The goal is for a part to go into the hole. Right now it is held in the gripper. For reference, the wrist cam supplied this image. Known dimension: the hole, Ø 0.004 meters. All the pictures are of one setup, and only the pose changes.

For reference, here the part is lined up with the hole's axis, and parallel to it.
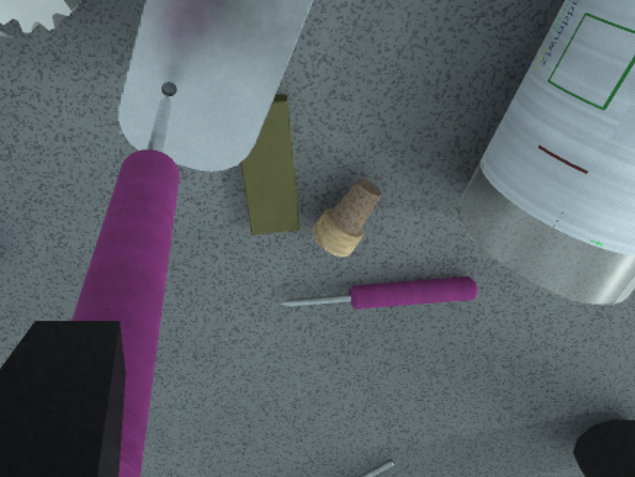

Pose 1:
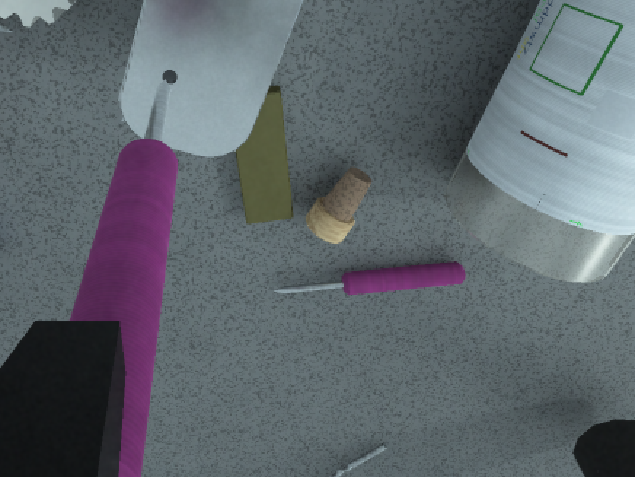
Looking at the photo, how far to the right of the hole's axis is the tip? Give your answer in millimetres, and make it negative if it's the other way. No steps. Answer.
-1

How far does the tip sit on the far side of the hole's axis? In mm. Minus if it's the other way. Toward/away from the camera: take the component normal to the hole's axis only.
-4

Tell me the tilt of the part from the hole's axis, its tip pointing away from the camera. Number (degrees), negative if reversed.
-3

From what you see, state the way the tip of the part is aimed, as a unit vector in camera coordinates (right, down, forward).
[-0.01, -0.50, 0.87]
